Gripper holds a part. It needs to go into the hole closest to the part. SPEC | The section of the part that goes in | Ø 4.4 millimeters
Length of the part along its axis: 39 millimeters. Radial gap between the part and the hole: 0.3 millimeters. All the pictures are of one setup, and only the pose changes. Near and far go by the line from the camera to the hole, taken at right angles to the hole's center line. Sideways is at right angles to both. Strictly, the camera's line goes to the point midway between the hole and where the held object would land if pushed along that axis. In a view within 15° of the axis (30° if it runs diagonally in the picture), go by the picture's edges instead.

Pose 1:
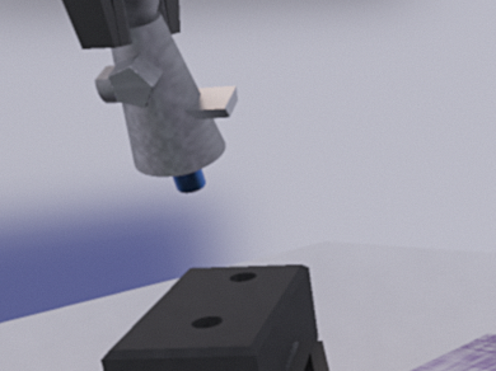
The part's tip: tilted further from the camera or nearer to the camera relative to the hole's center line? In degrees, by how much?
further, 16°
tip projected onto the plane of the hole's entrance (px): (217, 321)

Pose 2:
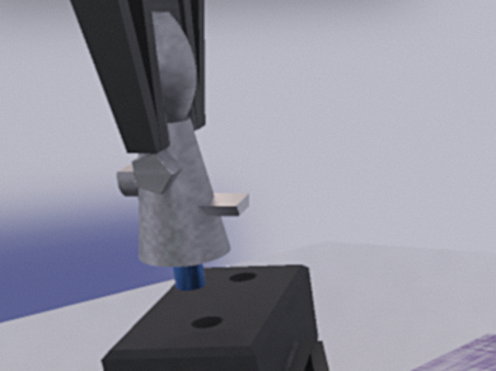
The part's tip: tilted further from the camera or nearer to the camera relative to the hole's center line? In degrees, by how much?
further, 1°
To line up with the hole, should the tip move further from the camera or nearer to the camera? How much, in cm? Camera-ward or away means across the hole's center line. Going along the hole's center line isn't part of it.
further, 0.4 cm
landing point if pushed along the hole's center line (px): (200, 331)
